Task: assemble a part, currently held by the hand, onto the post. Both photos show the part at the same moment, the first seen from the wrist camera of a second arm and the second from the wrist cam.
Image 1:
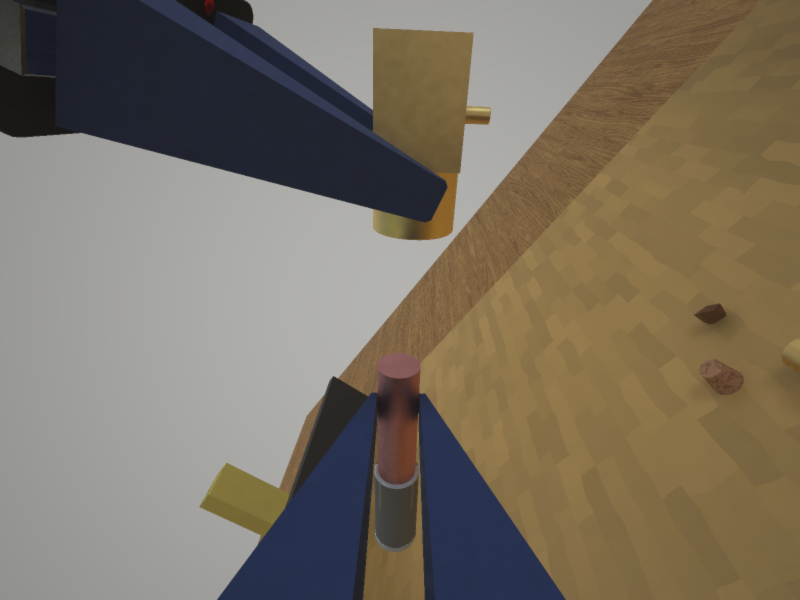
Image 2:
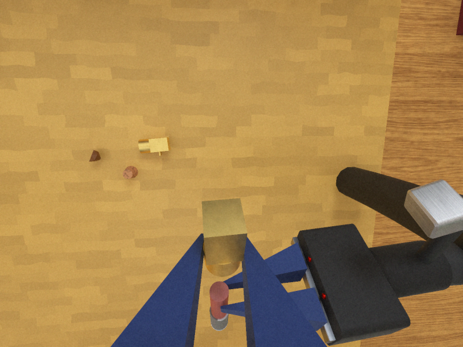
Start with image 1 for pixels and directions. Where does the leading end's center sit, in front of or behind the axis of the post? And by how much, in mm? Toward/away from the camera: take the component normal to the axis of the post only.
3 mm in front

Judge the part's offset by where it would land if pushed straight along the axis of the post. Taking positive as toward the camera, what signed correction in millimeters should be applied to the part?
-3 mm

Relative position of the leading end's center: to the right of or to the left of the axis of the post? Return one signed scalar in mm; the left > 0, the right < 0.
-4

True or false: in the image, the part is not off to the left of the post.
True

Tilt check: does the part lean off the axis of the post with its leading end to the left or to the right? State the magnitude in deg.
1° left
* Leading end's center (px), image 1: (412, 228)
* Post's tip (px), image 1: (398, 365)
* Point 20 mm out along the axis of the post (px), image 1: (399, 321)
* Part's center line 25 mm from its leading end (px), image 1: (416, 146)
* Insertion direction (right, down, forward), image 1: [-0.02, 0.89, 0.45]
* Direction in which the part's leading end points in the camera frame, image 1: [-0.04, 0.89, 0.45]
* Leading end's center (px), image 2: (222, 258)
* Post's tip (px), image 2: (219, 291)
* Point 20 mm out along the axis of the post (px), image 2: (219, 282)
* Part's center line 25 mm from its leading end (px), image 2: (222, 241)
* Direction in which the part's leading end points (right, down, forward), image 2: [-0.04, 0.71, 0.71]
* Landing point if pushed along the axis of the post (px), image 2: (222, 286)
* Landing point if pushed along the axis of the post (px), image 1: (407, 369)

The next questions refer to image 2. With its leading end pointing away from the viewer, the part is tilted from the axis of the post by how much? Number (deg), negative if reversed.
-1
